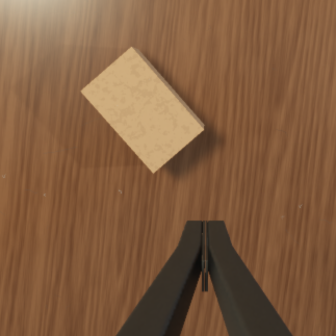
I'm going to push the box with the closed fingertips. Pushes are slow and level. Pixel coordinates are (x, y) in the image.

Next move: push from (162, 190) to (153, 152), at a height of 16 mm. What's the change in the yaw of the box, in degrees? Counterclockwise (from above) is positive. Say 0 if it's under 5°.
0

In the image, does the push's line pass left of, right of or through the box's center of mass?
Through it

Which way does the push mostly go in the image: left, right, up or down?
up
